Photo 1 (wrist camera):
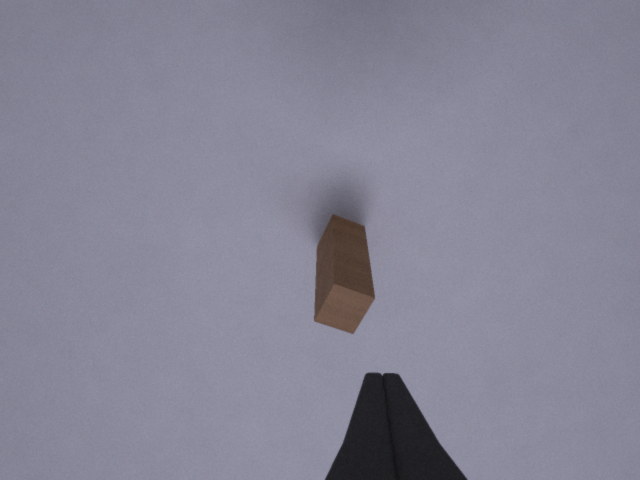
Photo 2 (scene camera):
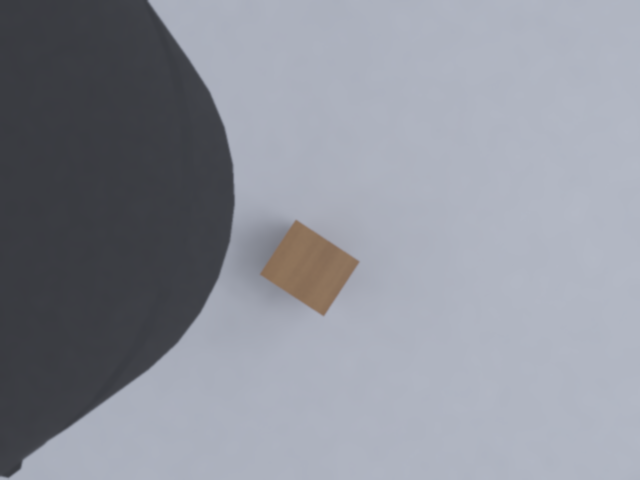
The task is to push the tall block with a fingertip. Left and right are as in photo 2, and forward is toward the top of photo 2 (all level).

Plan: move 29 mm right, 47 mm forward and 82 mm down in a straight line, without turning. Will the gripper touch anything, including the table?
No.
